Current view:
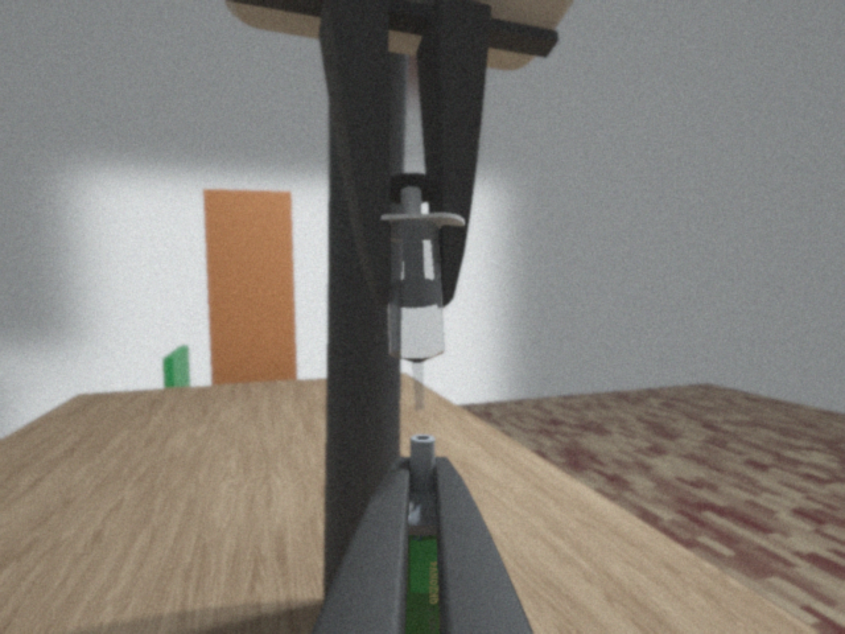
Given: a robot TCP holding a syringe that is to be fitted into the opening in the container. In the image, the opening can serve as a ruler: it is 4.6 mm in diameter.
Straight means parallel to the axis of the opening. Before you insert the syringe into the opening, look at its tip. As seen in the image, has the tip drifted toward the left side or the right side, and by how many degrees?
The right side, 2 degrees
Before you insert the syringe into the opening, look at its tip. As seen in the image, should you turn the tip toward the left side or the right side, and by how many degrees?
The left side, 2 degrees
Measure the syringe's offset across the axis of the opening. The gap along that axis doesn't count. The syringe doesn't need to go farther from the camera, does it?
No, it doesn't.
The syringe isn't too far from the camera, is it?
Yes, it is.
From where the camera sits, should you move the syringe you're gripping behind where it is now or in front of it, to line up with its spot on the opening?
In front
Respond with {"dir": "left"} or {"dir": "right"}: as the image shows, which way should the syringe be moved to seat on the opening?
{"dir": "right"}
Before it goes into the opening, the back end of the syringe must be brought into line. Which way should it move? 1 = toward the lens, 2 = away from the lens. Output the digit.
1
